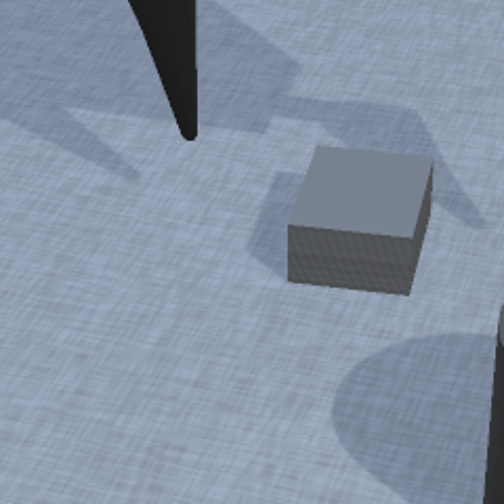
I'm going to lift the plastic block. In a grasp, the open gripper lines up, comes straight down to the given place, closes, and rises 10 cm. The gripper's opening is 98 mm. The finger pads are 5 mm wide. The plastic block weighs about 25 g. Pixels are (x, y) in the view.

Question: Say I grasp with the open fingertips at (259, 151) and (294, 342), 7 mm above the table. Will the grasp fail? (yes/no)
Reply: yes
